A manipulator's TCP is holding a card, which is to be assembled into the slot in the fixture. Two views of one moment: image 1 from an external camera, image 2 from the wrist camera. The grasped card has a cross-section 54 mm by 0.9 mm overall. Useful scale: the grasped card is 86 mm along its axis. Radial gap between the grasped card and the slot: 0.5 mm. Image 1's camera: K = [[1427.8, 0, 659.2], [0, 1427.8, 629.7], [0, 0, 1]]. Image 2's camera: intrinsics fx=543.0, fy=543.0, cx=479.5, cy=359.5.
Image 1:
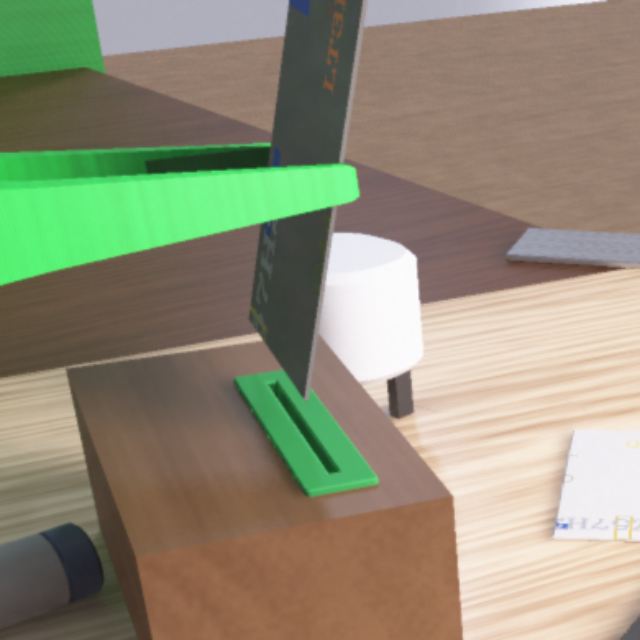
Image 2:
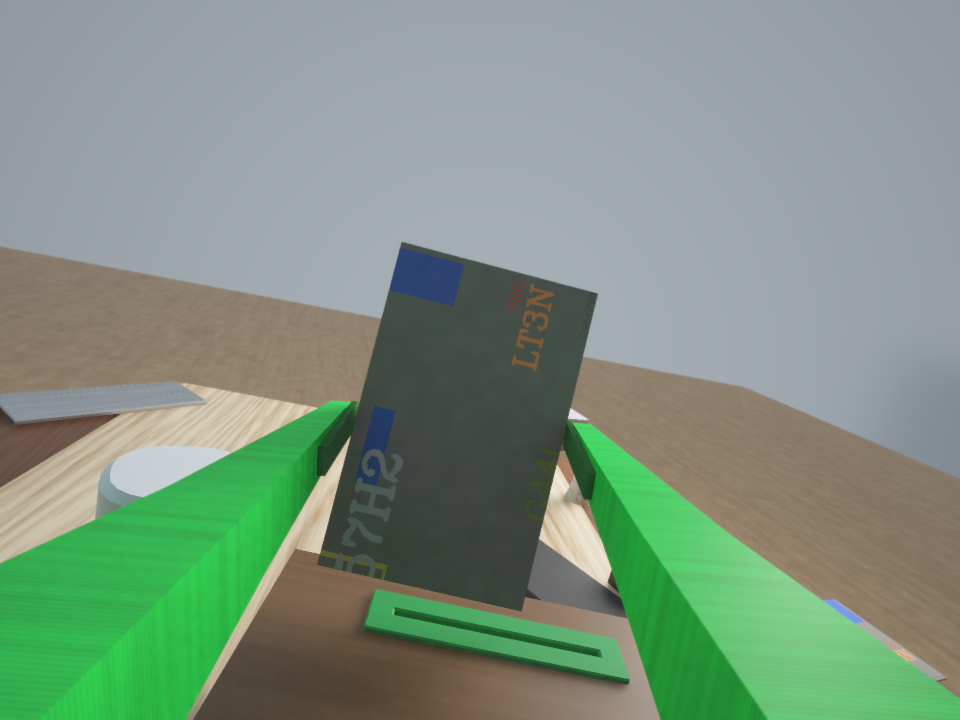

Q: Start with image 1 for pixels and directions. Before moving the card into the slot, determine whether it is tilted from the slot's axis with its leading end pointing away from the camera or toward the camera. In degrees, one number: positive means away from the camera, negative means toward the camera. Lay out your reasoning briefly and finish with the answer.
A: If it were straight, the card would be seen about 70° from end-on
It's seen about 72° from end-on
Its back end leans 72 - 70 = 2° away from the camera, so its leading end points toward the camera
Answer: -2
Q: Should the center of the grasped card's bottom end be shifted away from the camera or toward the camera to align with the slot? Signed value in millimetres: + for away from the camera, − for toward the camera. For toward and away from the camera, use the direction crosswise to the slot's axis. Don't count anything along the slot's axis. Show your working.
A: Image 1: leading end at (276, 358), slot at (300, 423)
Image 2: leading end at (420, 588), slot at (498, 632)
Let g be the gap along the axis, d the offset away from image 1's camera, and s the offset to the right in image 1
s ≈ -3.3 mm
In image 1 it looks 15.3 mm out along the axis: 0.92 g + 0.38 d = 15.3
In image 2 it looks -22.1 mm across the axis (right is positive): -1.0 d - 0.03 s = -22.1
Solving: g = 7.5 mm, d = 22.2 mm
Answer: -22.2
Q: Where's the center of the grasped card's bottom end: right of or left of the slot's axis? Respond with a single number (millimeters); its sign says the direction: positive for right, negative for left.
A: -3.3
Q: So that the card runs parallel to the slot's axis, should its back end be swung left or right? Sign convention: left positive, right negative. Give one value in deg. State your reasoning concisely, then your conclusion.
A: Leading end at (276, 358)
50 mm back along its center line: (306, 136)
If it were straight, that would be at (246, 132)
The difference has a component of 59.8 px right
At about 4.82 px/mm, that's 59.8 / 4.82 = 12.4 mm
Its back end leans asin(12.4 / 50) = 14° that way, so its leading end points left
Answer: 14
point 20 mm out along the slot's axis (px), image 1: (289, 336)
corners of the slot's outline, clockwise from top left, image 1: (267, 382), (275, 381), (337, 470), (328, 471)
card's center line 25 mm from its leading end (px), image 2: (444, 492)
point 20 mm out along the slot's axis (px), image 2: (517, 565)
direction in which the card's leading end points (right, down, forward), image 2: [-0.24, 0.97, -0.05]
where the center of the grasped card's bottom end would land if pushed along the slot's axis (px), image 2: (414, 612)
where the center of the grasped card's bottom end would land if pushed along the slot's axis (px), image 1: (280, 388)
